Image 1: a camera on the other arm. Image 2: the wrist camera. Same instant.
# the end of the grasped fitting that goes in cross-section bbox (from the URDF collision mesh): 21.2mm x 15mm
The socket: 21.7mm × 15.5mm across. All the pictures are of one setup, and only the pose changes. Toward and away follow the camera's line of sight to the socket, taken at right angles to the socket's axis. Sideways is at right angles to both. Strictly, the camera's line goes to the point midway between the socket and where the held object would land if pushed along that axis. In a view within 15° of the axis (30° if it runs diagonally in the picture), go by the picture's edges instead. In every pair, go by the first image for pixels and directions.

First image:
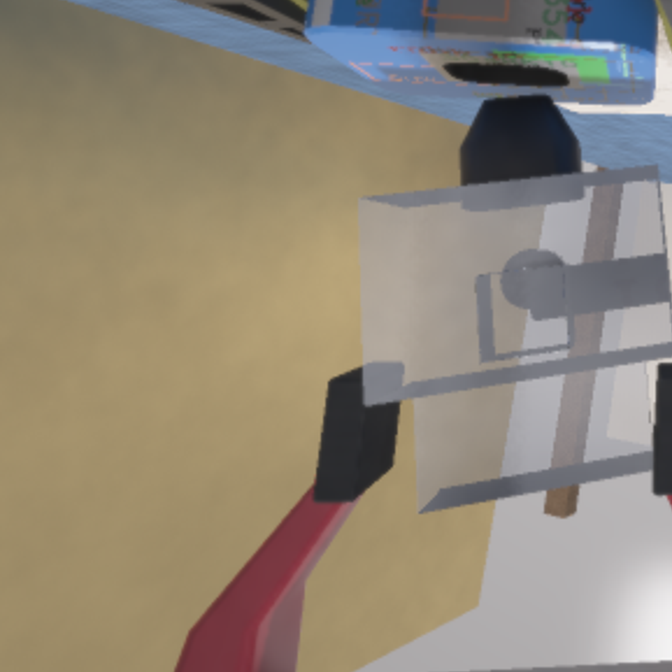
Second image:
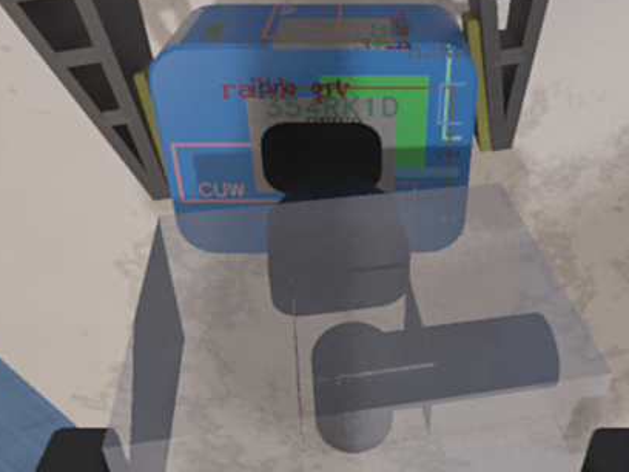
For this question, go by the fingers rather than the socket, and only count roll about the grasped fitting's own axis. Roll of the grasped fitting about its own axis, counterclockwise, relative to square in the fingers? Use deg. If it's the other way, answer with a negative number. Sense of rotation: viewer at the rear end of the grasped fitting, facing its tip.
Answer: 0

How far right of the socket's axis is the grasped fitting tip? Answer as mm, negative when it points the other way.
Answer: 2

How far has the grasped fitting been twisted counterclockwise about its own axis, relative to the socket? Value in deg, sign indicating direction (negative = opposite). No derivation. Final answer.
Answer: 0

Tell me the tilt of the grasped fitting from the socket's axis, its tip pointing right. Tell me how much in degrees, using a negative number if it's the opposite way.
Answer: -9

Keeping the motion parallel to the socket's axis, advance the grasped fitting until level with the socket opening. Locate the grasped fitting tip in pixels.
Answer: (520, 83)

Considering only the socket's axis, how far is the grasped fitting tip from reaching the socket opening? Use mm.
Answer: 4 mm

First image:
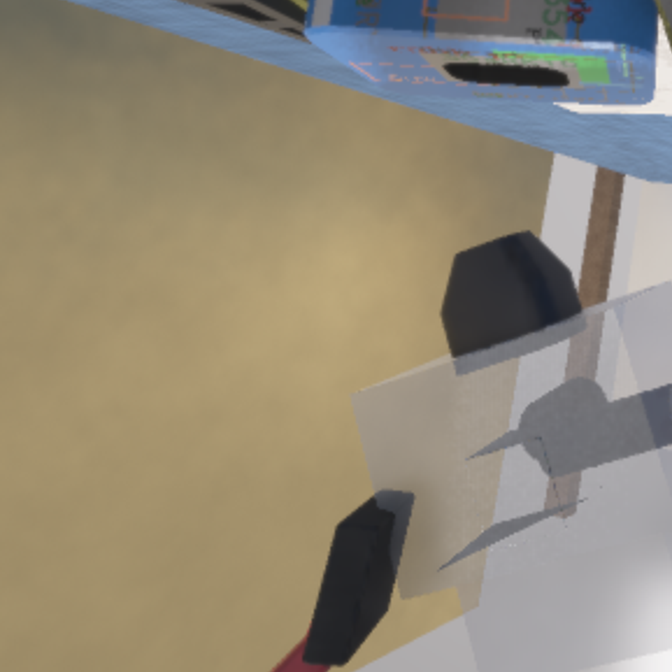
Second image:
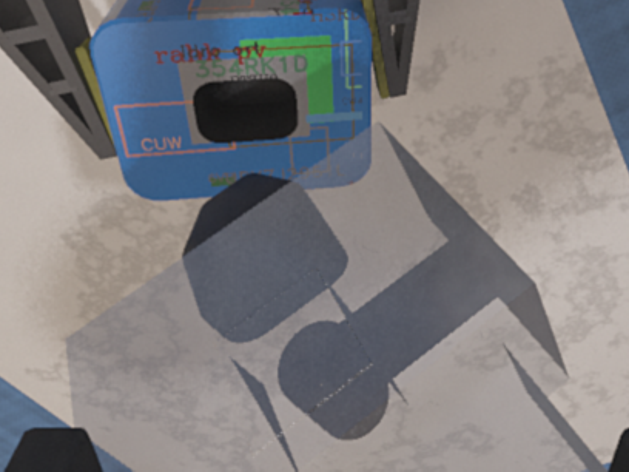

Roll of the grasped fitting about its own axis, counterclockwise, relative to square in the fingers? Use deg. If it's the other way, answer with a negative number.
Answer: 23

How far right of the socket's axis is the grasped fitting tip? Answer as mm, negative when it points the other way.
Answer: 0

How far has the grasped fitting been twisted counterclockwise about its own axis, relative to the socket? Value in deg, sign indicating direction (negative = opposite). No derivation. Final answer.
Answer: 24

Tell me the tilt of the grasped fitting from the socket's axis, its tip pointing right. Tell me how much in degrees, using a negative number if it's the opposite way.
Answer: -20

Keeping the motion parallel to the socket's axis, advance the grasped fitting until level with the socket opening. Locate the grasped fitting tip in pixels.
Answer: (509, 75)

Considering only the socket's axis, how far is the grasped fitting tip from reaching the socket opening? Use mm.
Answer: 30 mm

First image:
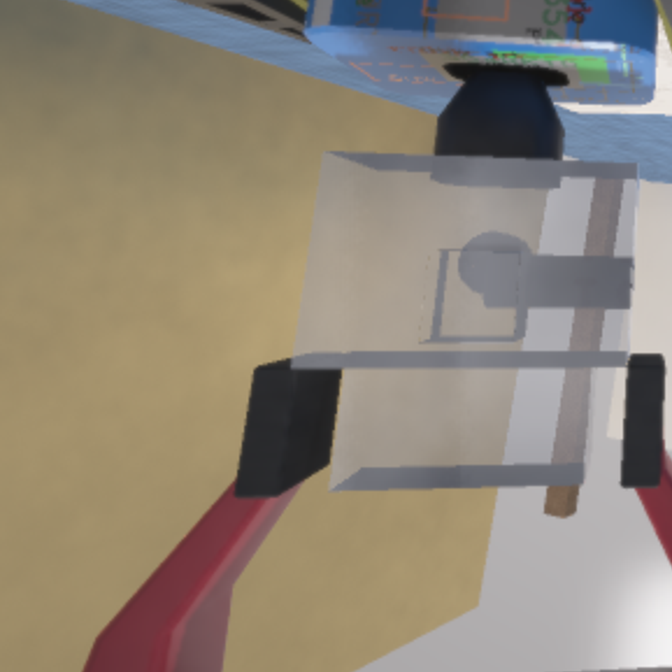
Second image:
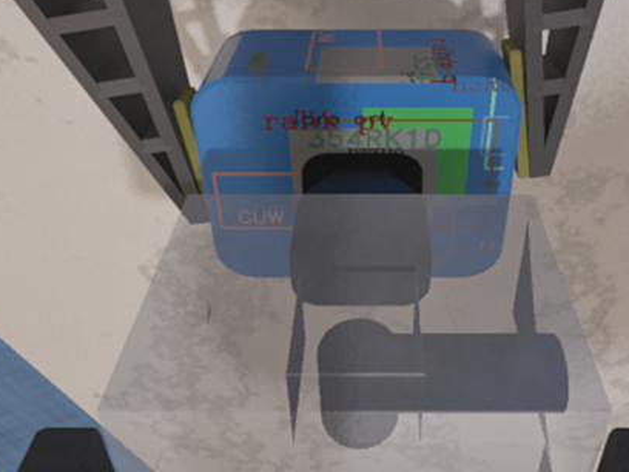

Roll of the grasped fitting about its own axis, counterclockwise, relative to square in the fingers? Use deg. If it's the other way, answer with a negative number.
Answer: 0

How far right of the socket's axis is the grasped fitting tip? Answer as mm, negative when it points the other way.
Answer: 0

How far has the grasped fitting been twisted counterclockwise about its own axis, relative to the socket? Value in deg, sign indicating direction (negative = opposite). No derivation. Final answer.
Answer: 0

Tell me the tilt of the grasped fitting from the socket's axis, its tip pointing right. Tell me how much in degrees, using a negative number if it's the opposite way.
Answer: 0

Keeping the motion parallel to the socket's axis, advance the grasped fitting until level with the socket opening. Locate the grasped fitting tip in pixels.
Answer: (508, 75)

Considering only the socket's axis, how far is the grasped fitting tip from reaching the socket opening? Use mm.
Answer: 0 mm

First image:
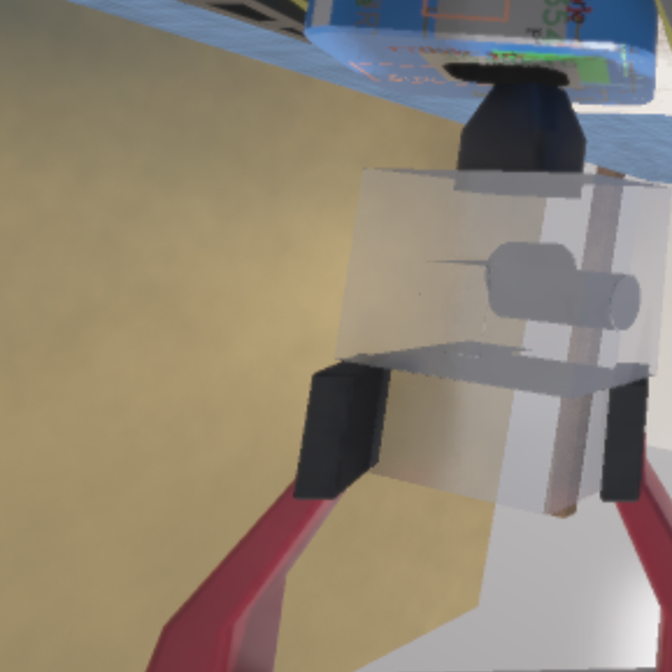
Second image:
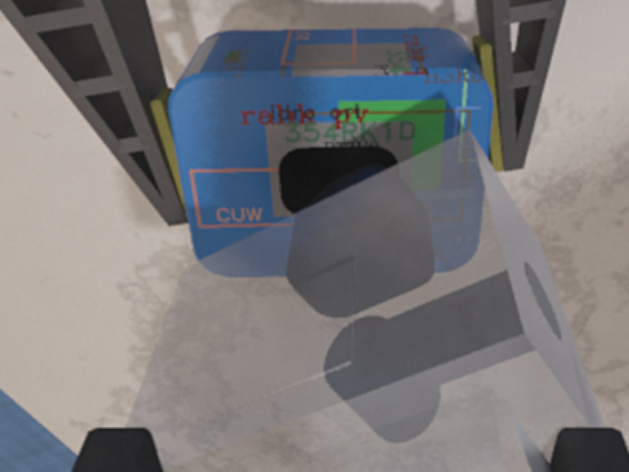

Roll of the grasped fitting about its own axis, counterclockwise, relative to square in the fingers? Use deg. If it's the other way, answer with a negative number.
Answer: 31

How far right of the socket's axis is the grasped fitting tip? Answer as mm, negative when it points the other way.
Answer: 4

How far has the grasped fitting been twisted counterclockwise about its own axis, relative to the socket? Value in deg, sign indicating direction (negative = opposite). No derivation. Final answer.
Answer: 31

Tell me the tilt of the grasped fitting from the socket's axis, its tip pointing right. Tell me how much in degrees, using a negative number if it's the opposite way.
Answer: 1

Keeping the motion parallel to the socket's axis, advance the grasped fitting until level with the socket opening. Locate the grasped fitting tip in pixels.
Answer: (531, 76)

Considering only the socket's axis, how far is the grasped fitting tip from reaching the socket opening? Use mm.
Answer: 2 mm

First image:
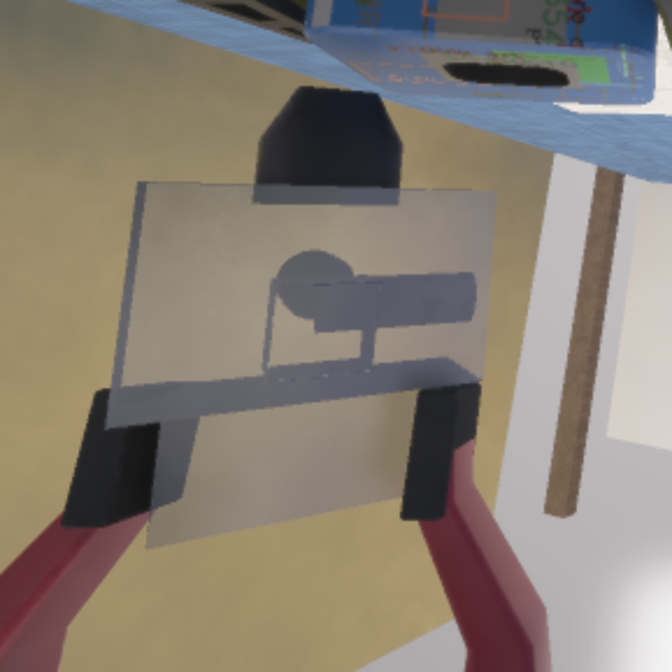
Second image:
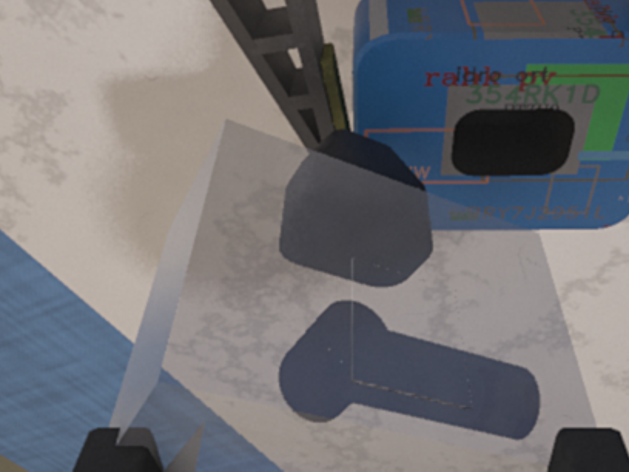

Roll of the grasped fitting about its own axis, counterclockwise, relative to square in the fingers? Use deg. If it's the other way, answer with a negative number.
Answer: -29

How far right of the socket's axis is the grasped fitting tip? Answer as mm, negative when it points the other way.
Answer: -27

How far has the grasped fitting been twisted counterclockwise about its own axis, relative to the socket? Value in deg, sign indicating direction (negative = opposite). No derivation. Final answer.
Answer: -28

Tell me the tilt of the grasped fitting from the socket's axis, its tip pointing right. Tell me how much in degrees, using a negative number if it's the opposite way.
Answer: -2

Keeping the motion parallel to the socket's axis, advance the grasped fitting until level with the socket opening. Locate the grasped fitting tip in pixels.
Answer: (342, 63)

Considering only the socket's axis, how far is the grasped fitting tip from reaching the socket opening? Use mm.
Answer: 5 mm

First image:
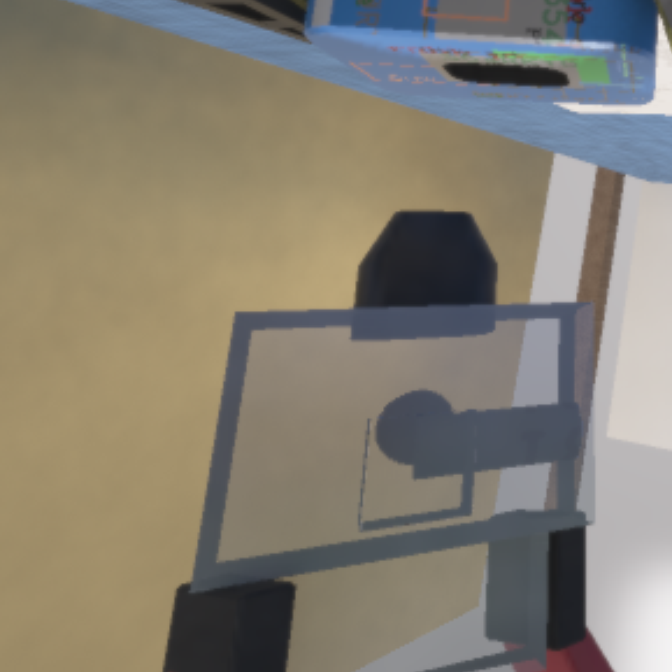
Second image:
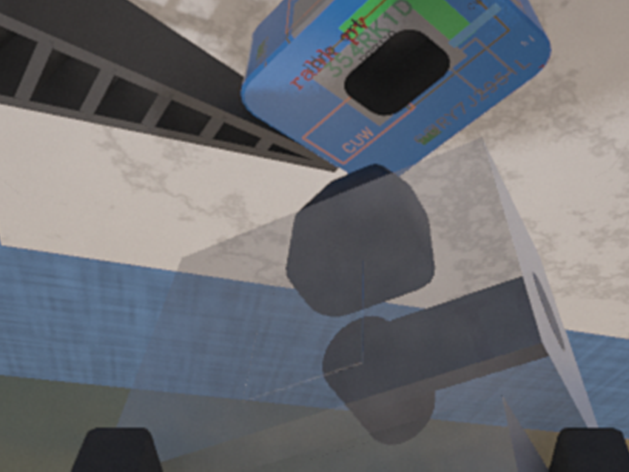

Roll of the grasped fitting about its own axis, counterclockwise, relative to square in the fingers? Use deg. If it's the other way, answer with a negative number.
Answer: 27

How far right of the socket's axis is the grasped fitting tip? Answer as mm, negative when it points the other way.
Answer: -10

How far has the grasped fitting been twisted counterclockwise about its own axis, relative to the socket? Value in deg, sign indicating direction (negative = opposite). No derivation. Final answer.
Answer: -19

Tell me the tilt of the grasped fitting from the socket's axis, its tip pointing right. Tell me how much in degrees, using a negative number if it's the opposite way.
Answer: -2

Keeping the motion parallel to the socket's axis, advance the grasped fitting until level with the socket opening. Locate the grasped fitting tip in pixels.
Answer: (449, 69)

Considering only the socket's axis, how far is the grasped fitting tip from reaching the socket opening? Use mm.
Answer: 26 mm
